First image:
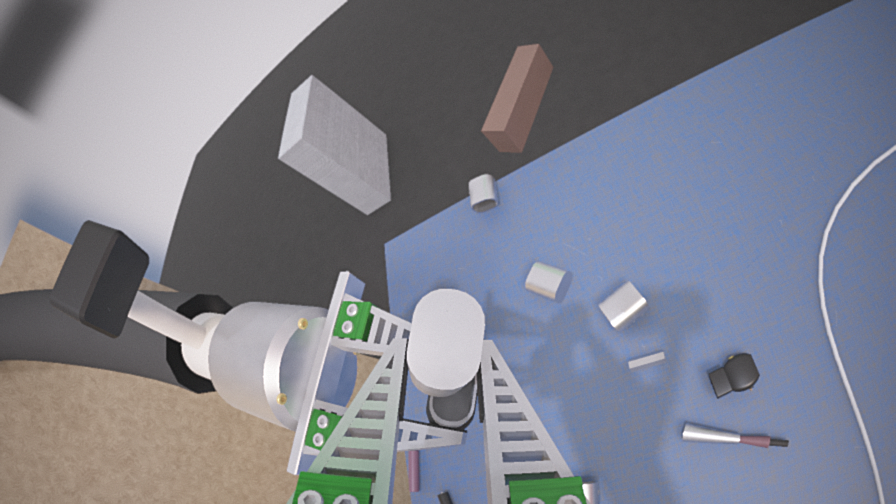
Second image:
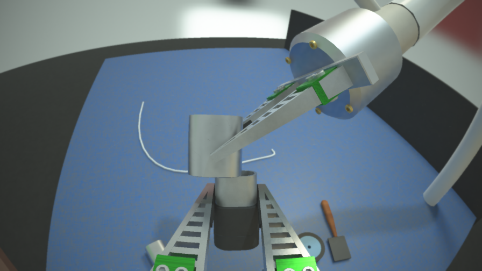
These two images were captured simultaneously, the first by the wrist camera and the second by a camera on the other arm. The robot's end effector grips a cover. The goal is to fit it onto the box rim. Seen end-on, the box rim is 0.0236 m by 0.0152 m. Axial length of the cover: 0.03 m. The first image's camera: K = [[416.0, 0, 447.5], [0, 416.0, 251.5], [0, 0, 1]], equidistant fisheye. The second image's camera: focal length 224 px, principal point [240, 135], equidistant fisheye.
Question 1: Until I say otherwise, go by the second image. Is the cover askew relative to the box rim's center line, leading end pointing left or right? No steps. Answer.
Left
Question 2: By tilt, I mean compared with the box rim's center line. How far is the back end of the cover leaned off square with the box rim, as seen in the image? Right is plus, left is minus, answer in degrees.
2°
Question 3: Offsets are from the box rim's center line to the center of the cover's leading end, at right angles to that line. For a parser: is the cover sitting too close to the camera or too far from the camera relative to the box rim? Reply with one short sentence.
It is too close to the camera.
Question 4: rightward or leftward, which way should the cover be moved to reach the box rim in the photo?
rightward
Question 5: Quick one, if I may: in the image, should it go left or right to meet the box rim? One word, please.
right
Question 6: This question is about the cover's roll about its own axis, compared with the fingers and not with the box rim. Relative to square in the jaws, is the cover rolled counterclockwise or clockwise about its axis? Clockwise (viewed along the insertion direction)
Clockwise
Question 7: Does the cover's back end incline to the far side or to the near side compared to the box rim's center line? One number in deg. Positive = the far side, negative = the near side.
3
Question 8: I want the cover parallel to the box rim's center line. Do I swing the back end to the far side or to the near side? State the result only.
Near side
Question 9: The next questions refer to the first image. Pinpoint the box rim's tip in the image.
[453, 391]
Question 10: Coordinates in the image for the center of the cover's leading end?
[440, 355]
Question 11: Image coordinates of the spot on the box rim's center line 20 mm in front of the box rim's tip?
[455, 383]
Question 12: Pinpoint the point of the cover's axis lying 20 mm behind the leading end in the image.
[444, 345]
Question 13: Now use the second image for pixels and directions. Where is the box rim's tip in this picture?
[235, 173]
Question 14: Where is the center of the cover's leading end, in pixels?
[214, 174]
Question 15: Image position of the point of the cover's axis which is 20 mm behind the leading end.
[215, 136]
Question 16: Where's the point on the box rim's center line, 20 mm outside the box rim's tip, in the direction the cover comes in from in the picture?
[235, 137]
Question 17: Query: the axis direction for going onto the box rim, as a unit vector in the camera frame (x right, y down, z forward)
[0.01, 1.00, 0.06]
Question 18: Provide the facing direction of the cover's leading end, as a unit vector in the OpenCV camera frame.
[-0.03, 1.00, 0.00]
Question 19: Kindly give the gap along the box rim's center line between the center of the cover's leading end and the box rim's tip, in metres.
0.0010
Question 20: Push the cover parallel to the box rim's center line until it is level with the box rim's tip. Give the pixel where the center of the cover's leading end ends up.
[214, 176]
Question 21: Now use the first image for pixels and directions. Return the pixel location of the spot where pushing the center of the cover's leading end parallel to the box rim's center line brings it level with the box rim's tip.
[440, 356]
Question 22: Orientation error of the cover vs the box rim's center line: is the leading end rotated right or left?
Left
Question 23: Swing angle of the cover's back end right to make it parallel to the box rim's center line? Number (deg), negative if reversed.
-3
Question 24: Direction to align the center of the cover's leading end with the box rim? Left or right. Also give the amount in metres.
0.0045 m right
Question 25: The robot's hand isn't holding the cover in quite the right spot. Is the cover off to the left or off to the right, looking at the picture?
It's off to the left.
